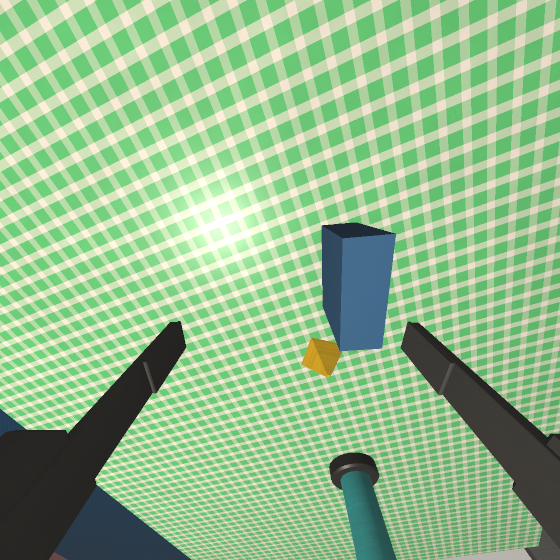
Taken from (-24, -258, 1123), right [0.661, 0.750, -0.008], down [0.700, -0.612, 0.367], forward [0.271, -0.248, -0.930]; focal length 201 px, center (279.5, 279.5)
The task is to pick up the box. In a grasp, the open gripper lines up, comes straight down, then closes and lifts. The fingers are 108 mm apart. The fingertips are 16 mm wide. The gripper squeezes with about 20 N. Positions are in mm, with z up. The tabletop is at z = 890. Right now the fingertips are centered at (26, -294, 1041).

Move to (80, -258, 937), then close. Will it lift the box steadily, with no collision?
Yes
